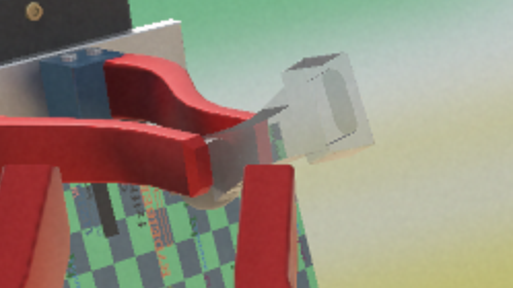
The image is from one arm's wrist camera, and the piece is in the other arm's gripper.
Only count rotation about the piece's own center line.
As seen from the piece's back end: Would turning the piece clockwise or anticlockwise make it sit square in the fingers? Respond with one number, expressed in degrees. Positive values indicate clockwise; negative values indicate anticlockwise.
6.4
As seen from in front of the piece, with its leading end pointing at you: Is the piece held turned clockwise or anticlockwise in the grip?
clockwise
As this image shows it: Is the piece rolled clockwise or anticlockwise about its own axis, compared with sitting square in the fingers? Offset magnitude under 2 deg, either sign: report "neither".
clockwise
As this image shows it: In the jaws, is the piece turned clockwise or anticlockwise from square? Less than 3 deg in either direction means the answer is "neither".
clockwise
